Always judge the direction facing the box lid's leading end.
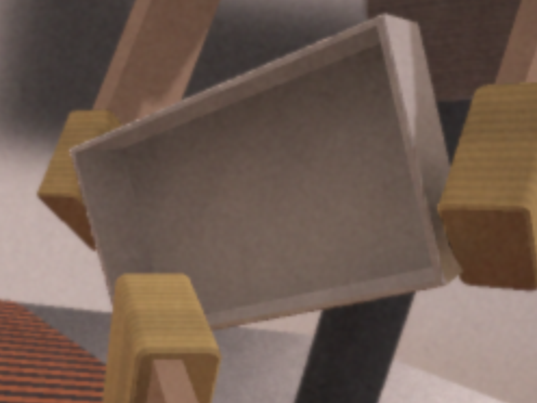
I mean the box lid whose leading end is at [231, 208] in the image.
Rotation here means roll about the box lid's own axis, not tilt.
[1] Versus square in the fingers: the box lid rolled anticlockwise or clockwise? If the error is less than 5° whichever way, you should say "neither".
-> anticlockwise
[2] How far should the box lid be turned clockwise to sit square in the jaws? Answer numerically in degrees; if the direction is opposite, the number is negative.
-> +18
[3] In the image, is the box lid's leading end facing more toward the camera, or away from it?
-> toward
